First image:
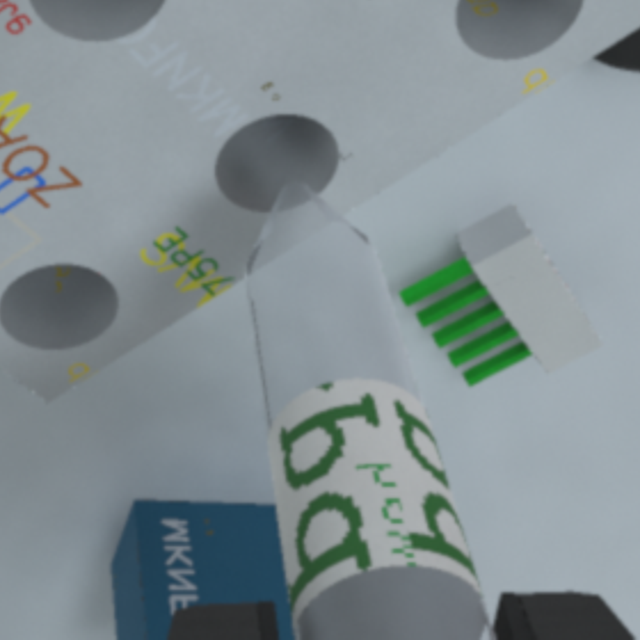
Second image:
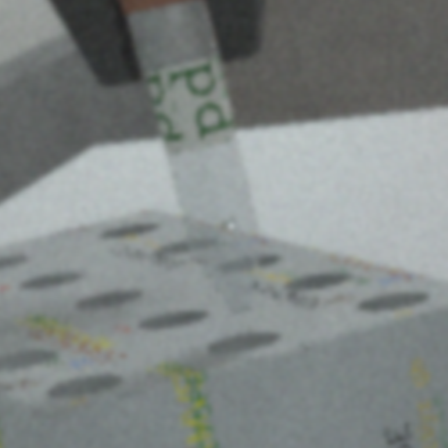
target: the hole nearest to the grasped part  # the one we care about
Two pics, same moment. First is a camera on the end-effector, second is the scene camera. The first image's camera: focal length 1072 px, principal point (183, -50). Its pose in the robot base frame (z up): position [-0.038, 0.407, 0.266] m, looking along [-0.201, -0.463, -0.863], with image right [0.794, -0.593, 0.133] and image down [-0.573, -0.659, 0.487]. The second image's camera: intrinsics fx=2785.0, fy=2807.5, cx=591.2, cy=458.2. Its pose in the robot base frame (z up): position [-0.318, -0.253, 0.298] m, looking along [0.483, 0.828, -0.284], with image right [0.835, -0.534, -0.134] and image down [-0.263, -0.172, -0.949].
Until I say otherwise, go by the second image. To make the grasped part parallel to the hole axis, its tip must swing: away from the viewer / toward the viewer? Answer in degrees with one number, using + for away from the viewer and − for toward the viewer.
4
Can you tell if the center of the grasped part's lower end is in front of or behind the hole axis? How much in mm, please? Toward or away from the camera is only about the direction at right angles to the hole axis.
0.7 mm behind
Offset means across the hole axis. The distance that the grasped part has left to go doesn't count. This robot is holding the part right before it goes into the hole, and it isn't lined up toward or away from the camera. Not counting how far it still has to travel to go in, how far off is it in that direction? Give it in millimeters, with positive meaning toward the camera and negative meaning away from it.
-0.7 mm
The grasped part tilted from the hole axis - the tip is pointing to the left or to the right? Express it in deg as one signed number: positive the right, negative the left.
4
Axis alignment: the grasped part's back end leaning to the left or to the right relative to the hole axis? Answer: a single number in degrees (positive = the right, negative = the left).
-4
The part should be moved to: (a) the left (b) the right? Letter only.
a
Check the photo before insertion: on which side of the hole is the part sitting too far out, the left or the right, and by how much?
The right, 1.0 mm
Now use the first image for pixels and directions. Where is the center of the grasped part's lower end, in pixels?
(295, 194)
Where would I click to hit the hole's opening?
(277, 164)
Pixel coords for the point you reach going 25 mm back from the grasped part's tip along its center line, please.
(327, 341)
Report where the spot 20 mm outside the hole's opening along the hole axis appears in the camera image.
(312, 274)
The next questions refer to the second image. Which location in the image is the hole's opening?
(243, 342)
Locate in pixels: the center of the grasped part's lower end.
(242, 310)
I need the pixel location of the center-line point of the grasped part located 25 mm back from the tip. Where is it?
(215, 201)
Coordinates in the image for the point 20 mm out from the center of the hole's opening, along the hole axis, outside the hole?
(228, 255)
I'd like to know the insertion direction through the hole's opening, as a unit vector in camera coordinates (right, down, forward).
[0.13, 0.95, 0.28]
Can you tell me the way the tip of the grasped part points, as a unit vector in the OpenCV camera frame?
[0.21, 0.95, 0.22]
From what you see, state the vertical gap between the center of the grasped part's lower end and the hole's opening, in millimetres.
7.1
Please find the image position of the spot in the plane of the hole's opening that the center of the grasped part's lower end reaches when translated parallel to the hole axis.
(247, 341)
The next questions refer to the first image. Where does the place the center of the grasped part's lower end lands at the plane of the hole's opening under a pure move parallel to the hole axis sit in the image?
(283, 158)
